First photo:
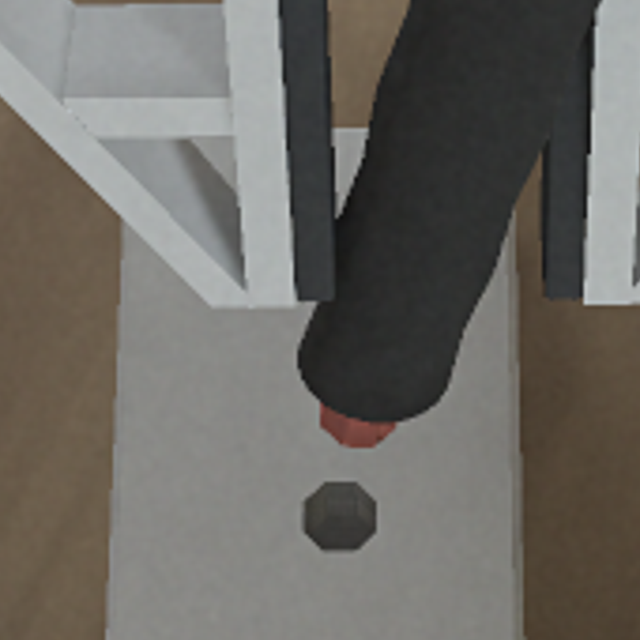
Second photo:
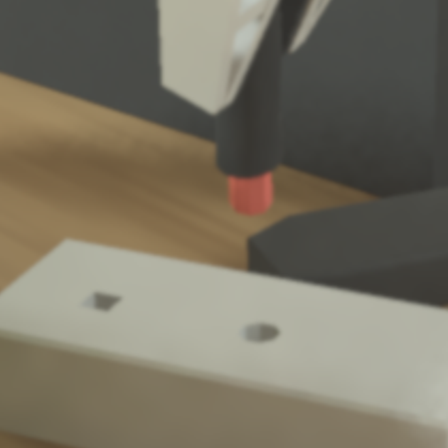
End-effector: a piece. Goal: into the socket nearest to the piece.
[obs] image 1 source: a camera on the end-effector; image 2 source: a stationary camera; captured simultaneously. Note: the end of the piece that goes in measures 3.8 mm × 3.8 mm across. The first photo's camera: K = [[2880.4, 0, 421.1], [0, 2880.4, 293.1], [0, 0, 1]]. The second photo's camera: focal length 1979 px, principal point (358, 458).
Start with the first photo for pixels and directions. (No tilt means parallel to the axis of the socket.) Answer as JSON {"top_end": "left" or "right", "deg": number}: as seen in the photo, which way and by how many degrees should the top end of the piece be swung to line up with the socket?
{"top_end": "left", "deg": 11.1}
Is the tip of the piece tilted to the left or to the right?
The tip is tilted to the left.
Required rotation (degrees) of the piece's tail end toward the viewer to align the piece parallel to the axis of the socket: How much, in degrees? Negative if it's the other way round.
4.0
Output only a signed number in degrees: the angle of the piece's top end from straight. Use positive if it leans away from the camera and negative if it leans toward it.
4.0
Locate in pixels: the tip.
(356, 414)
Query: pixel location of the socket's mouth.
(339, 516)
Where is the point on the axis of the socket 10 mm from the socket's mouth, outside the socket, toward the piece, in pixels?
(333, 450)
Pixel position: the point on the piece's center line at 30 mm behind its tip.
(472, 86)
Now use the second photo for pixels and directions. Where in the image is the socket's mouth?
(259, 332)
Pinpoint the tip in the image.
(250, 204)
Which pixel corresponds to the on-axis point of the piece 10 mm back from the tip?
(248, 117)
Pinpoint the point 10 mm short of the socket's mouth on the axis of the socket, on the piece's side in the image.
(257, 243)
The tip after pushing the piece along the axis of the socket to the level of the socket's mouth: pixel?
(254, 338)
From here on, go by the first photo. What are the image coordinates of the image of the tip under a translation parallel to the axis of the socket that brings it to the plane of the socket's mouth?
(364, 515)
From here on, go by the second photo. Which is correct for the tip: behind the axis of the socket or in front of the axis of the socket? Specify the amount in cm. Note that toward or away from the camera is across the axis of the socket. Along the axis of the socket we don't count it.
in front, 0.12 cm
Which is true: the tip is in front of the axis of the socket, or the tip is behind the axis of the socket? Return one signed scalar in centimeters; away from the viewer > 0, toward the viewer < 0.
-0.12
